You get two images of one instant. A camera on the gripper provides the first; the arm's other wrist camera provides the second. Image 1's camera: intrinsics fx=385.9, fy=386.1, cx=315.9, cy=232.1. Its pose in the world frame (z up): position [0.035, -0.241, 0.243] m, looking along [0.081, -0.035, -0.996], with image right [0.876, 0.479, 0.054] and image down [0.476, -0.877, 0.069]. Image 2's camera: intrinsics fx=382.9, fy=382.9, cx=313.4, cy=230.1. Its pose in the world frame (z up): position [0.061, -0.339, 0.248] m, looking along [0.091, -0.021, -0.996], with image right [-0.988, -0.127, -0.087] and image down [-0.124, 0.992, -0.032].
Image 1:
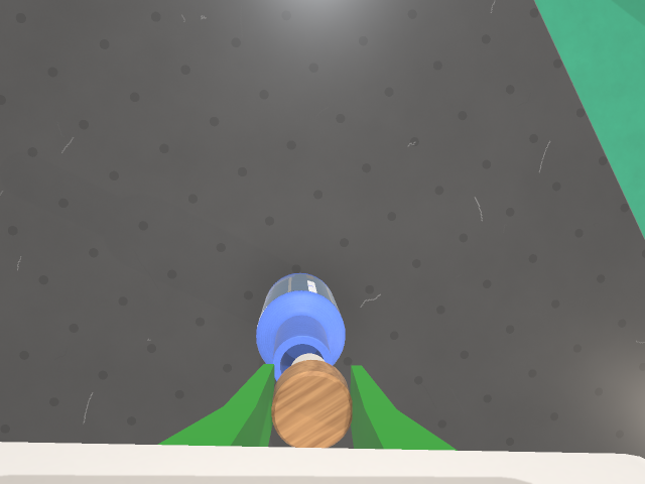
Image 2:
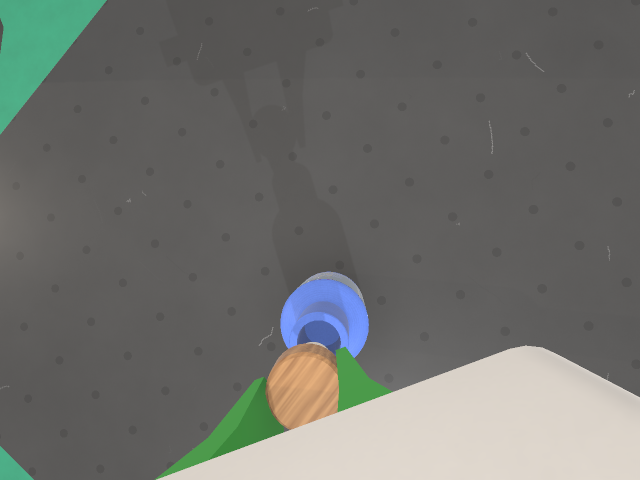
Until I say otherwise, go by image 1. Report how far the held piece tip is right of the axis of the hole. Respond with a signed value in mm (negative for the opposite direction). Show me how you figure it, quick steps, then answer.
Tip at [309, 372], hole at [302, 365]
Gap along the axis ≈ 13.1 mm
Pushed straight in, it lands at [307, 358]
Its miss has a component of 6.0 px right
Scale that way ≈ 2.46 px/mm
Offset = 6.0 / 2.46 = 2.4 mm
So: +2.4
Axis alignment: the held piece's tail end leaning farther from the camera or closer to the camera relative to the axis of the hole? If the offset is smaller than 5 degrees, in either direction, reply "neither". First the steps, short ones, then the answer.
If it were straight, the held piece would be seen about 24° from end-on
It's seen about 23° from end-on
Its tail end leans 24 - 23 = 1° closer to the camera, so its tip points farther from the camera
So: neither
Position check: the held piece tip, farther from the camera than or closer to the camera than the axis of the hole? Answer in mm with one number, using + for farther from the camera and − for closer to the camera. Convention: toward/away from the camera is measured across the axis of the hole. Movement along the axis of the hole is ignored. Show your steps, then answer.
Image 1: tip at [309, 372], hole at [302, 365]
Image 2: tip at [313, 361], hole at [318, 342]
Let g be the gap along the axis, d the offset away from image 1's camera, and s the offset to the right in image 1
s ≈ 2.5 mm
In image 1 it looks 2.5 mm out along the axis: 0.39 g + 0.92 d - 0.02 s = 2.5
In image 2 it looks 7.0 mm out along the axis: 0.26 g - 0.73 d + 0.63 s = 7.0
Solving: g = 13.1 mm, d = -2.8 mm
So: -2.8
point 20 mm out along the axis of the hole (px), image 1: [303, 388]
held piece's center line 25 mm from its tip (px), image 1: [312, 405]
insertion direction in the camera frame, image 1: [-0.05, -0.07, 1.00]
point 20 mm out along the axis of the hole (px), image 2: [314, 356]
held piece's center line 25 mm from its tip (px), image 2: [306, 387]
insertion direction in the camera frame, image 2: [0.09, 0.03, 1.00]
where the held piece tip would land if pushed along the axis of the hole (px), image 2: [316, 351]
